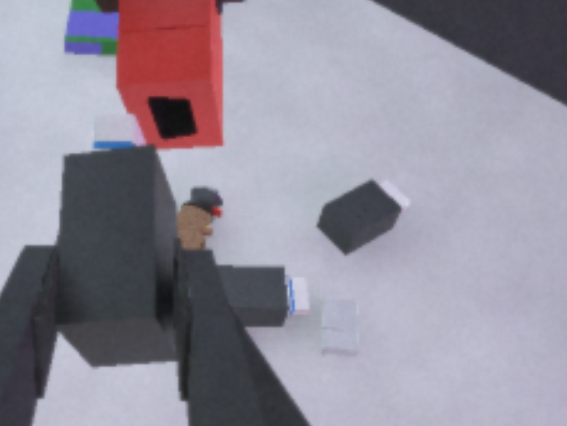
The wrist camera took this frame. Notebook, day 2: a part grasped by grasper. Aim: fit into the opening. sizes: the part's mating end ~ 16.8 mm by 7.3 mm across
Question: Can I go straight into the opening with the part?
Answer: Not yet. Tilt the part's back end 9° farther from the camera, pivoting on its tip. Roll it 2° clockwise, as seen from its back end. Move the part 9.2 mm right and 2.6 mm farther from the camera. Then push it straight in.
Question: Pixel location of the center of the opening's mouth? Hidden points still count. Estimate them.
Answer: (173, 118)
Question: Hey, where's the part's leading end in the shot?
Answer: (124, 137)
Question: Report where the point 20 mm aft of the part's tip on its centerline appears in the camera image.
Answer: (122, 232)
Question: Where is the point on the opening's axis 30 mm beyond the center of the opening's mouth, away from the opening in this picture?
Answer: (172, 268)
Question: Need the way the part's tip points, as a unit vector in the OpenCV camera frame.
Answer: [-0.01, -0.88, 0.47]
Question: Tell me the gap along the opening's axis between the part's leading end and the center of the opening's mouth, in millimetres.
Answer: 5.7
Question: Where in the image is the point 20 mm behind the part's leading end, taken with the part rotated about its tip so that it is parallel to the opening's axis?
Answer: (120, 240)
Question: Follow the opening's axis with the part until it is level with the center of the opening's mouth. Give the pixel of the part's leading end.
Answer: (125, 110)
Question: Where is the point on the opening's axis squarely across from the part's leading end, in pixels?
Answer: (173, 145)
